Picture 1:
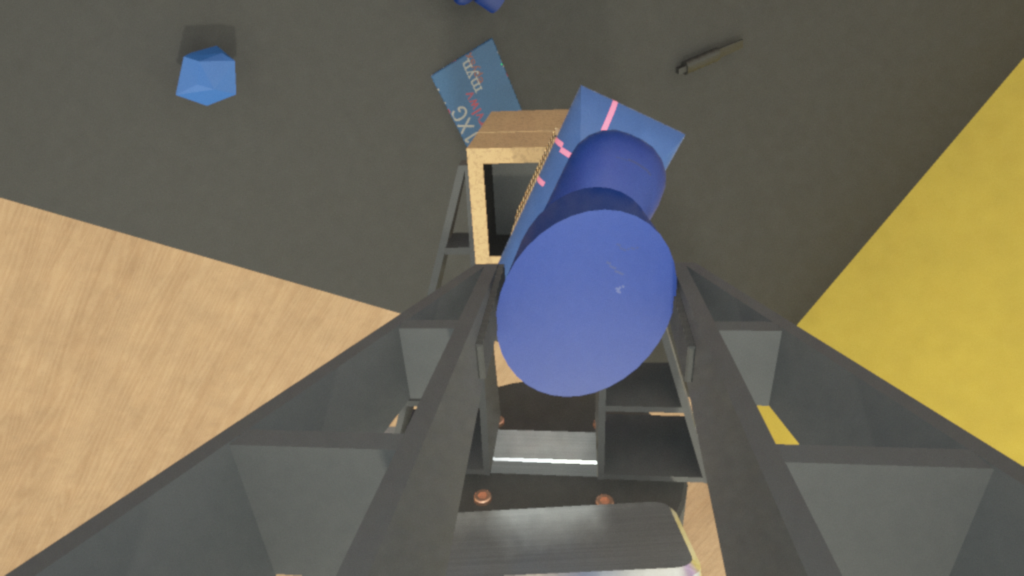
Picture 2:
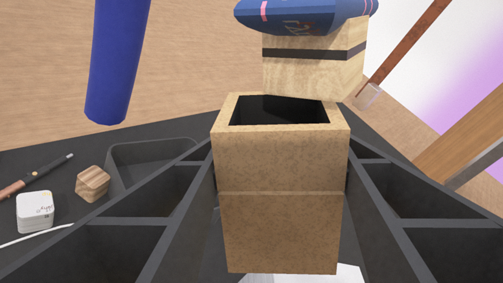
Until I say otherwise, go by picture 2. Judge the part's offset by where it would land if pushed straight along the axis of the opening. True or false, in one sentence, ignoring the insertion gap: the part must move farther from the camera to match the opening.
False, it must not move farther from the camera.
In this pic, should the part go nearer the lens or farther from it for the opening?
Nearer
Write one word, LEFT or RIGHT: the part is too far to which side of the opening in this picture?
RIGHT
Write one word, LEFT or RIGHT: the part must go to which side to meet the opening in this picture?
LEFT
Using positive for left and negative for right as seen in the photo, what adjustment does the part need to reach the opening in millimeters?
+8.9 mm
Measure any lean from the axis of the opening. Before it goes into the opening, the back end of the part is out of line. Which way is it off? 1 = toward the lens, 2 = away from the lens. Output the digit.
2
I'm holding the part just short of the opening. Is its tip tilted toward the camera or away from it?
Toward the camera.
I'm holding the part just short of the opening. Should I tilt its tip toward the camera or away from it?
Away from the camera.
